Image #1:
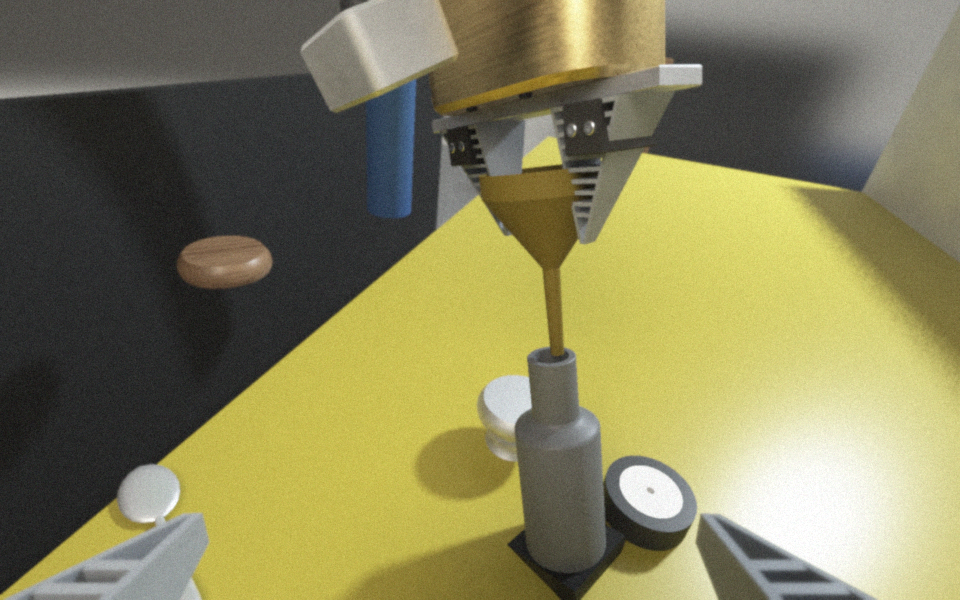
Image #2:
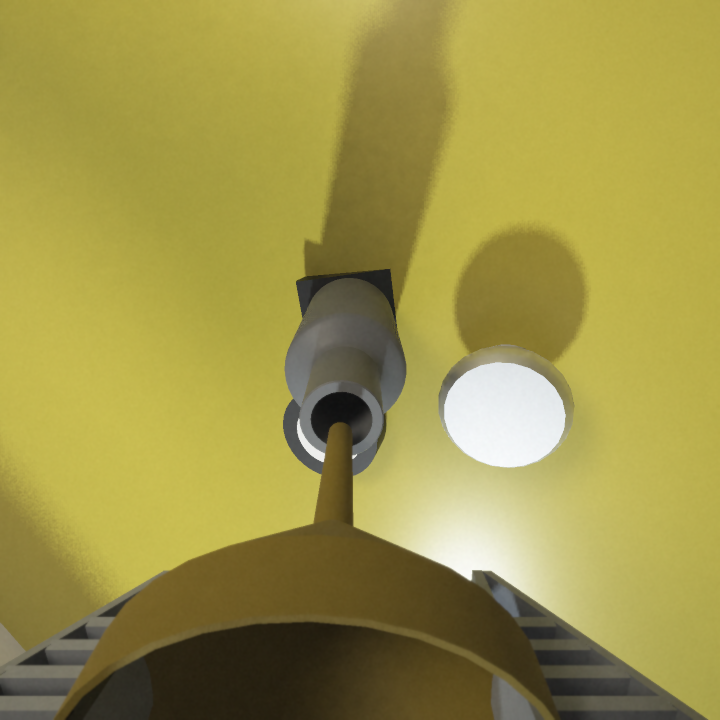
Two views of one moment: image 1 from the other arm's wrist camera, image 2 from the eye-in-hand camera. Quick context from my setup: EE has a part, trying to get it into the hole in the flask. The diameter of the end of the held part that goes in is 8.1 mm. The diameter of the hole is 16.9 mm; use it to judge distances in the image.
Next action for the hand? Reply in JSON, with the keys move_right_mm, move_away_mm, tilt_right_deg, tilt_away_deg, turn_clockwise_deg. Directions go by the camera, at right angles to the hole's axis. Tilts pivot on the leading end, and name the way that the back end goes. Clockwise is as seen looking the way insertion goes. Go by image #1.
{"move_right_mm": -3.0, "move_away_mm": -2.3, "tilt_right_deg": 0, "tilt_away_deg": 0, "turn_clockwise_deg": 0}
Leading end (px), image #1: (557, 353)
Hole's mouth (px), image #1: (551, 355)
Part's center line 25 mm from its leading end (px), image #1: (553, 303)
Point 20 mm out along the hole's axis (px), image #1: (548, 316)
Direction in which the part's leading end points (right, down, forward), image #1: [0.11, 0.95, 0.29]
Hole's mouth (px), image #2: (341, 420)
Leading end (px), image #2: (340, 432)
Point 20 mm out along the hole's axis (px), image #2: (338, 458)
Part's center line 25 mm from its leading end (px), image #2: (336, 485)
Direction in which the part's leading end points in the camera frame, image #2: [0.00, -0.33, 0.95]
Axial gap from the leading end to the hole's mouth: 0.2 mm
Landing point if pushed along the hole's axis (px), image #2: (340, 432)
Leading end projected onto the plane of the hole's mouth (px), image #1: (557, 353)
